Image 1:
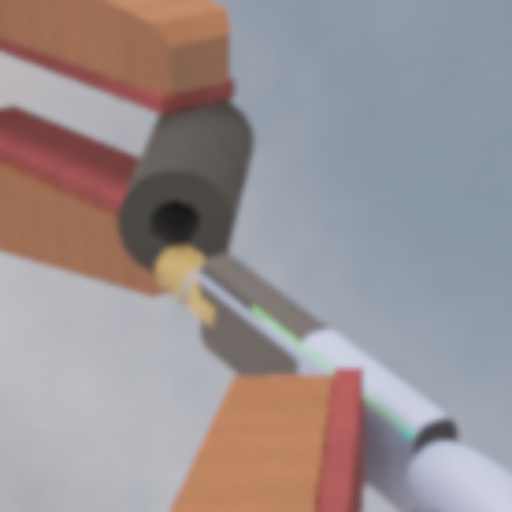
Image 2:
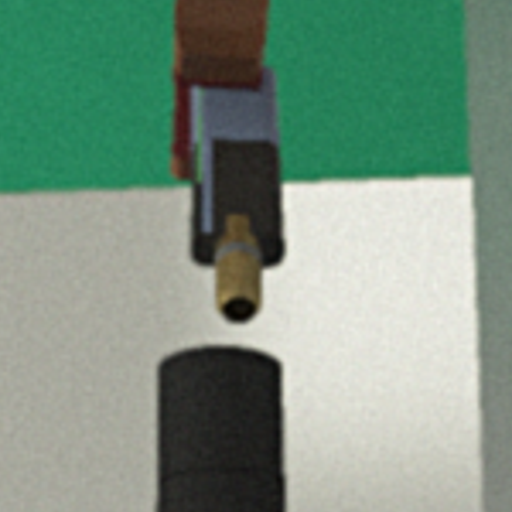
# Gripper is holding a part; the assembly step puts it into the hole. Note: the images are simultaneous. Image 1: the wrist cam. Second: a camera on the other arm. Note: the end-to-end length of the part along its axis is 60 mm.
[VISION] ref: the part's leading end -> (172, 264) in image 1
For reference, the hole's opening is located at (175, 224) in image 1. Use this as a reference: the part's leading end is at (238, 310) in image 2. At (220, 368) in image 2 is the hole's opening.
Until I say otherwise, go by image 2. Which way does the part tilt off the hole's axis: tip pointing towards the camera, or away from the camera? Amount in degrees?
towards, 32°
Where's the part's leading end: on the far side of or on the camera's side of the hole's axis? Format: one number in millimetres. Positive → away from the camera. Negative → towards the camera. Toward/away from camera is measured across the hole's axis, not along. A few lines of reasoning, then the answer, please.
Image 2: tip at (238, 310), hole at (220, 368)
Image 1: tip at (172, 264), hole at (175, 224)
Let g be the gap along the axis, d the offset away from image 2's camera, and s the offset to the right in image 2
s ≈ 1.7 mm
In image 2 it looks 5.2 mm out along the axis: 0.93 g - 0.37 d = 5.2
In image 1 it looks 0.9 mm across the axis (right is positive): 0.96 d + 0.29 s = 0.9
Solving: g = 5.8 mm, d = 0.4 mm
Answer: +0.4
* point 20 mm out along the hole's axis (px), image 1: (147, 310)
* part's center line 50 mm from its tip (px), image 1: (464, 497)
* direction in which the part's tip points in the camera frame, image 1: [-0.59, -0.25, 0.77]
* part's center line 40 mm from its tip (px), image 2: (235, 103)
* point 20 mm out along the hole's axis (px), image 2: (218, 169)
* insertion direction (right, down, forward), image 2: [0.02, 0.90, -0.44]
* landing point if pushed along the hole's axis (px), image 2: (239, 369)
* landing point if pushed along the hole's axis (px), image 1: (179, 241)
